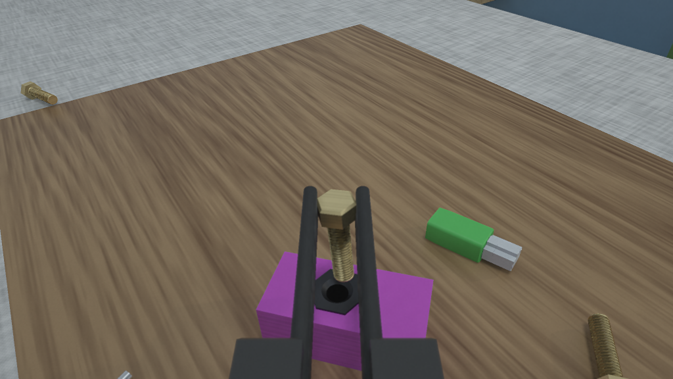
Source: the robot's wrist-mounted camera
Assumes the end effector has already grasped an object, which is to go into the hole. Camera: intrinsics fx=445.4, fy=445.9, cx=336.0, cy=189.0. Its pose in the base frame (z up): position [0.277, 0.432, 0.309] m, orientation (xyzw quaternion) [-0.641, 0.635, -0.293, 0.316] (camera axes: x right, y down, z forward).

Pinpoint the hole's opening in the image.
[337, 290]

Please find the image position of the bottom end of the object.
[343, 274]

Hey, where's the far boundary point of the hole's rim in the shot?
[337, 281]

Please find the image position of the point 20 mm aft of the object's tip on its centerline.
[339, 236]

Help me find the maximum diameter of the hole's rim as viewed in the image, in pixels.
23

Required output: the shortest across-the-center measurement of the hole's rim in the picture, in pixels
18

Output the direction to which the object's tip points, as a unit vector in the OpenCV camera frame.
[0.08, 0.79, 0.61]

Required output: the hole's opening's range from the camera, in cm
18.1 cm

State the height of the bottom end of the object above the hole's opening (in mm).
10.9

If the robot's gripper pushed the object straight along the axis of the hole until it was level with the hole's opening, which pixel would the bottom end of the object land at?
[344, 292]

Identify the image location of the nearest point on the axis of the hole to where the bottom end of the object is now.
[336, 271]

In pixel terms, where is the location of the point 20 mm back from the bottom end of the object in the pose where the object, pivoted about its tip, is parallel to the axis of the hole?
[342, 236]

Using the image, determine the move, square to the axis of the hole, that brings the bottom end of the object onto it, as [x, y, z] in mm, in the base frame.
[1.2, 2.8, 0.0]

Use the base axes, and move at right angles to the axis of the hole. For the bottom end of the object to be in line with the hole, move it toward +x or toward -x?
+x

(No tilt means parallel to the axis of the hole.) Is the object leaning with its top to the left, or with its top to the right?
Top to the left

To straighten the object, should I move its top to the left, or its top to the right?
Top to the right

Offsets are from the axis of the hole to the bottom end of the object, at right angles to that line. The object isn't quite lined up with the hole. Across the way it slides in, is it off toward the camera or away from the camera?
toward

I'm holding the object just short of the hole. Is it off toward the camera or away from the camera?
It's off toward the camera.

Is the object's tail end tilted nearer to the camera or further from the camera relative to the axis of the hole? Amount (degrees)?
1° further

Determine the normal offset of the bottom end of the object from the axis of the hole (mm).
3.1
